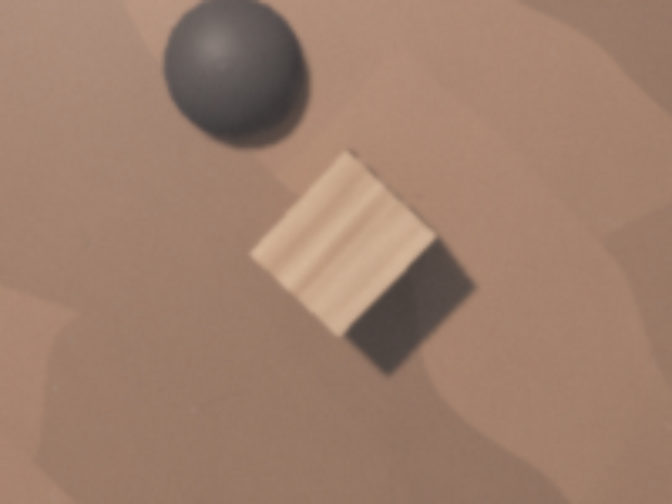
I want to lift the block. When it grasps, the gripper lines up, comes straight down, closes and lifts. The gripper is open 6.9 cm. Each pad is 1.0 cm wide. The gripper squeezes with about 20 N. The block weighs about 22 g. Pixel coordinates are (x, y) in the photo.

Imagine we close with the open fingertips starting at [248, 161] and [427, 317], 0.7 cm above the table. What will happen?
It's held firmly, and lifts cleanly.
